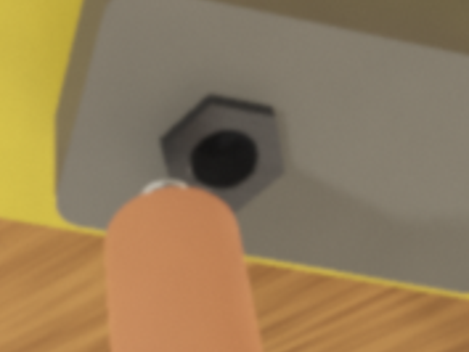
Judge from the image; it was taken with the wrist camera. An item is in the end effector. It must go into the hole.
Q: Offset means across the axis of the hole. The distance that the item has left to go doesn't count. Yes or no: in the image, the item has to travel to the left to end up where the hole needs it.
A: No
